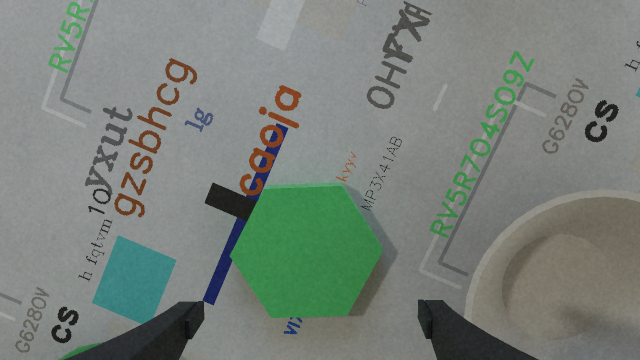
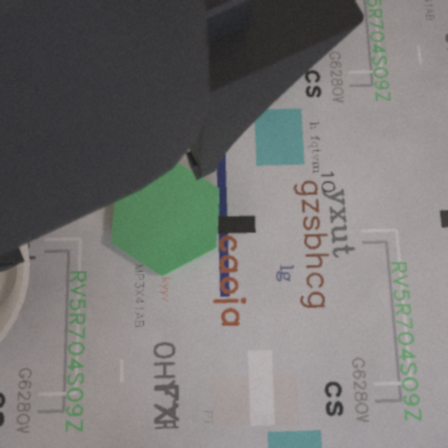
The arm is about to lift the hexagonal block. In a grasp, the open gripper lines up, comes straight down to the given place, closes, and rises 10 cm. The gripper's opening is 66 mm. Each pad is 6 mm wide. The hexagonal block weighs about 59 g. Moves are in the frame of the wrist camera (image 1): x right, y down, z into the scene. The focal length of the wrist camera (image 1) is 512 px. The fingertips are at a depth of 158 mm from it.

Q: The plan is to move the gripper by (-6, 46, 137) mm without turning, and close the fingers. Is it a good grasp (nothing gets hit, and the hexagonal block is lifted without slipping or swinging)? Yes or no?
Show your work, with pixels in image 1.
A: Open fingertips: (246, 329) and (361, 329)
Their height above the table: 7 mm
Way in: clear.
Between the pads: nothing. They close 7 mm to the side of it.
Answer: No

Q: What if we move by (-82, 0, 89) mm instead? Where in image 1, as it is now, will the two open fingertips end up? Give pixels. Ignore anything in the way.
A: (77, 263) and (212, 262)

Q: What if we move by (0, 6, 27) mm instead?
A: (221, 306) and (403, 305)

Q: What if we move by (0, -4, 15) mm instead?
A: (214, 287) and (408, 286)

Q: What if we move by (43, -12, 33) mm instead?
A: (339, 254) and (517, 253)

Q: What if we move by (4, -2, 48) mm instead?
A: (240, 274) and (404, 273)

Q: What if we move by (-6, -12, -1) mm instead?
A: (185, 273) and (399, 271)
